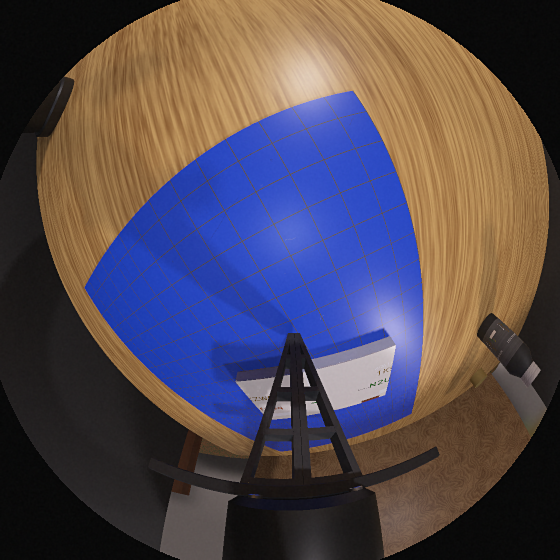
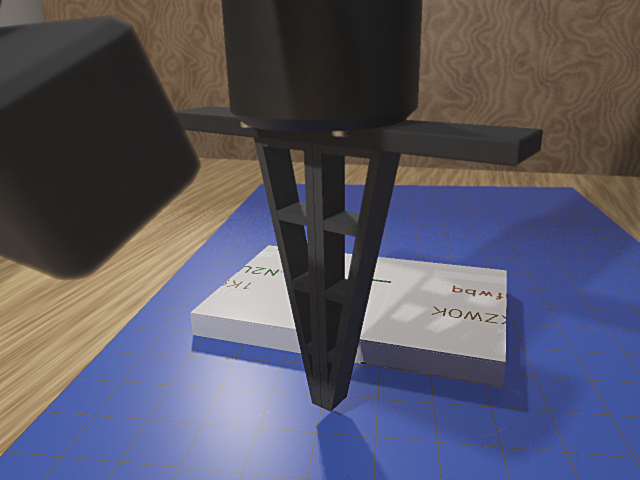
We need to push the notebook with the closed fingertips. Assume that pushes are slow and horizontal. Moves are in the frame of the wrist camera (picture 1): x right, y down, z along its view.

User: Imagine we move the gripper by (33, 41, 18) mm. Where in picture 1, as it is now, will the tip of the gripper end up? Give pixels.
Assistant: (327, 372)

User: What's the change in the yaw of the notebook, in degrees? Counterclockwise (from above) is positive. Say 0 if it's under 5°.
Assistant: -12
